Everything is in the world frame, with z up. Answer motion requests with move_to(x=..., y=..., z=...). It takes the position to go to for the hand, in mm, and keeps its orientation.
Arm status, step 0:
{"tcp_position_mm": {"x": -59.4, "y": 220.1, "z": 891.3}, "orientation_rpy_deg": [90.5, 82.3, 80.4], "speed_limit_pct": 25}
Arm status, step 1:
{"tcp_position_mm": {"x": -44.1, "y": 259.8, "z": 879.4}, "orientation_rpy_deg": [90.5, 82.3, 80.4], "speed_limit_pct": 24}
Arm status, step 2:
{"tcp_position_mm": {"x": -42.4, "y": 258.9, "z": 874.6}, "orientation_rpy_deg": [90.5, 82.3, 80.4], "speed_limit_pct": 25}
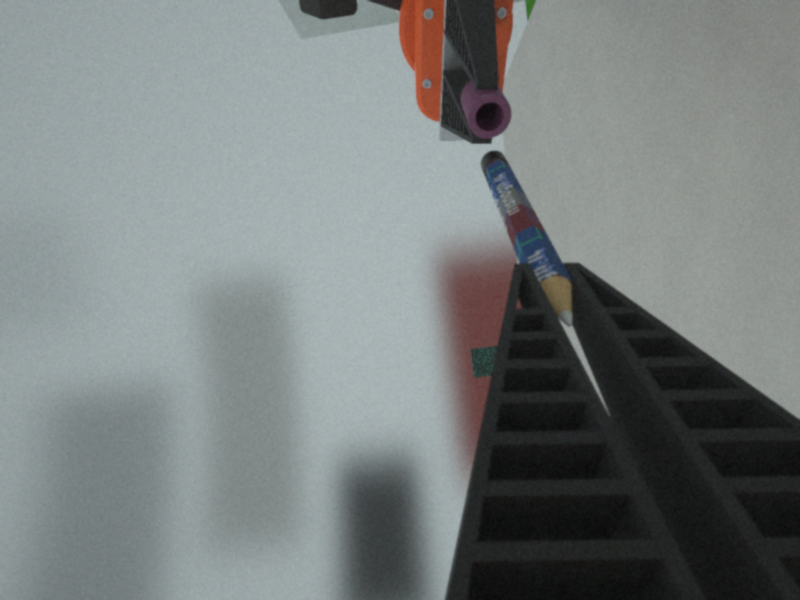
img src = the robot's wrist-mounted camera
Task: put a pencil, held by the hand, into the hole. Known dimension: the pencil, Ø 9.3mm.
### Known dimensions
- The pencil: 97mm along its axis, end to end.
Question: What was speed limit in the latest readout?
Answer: 25%
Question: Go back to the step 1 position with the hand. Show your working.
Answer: Now at {"x": -42.4, "y": 258.9, "z": 874.6}
Move by {"x": -1.7, "y": 0.9, "z": 4.8}
x: -42.4 - 1.7 = -44.1
y: 258.9 + 0.9 = 259.8
z: 874.6 + 4.8 = 879.4
=> move_to(x=-44.1, y=259.8, z=879.4)
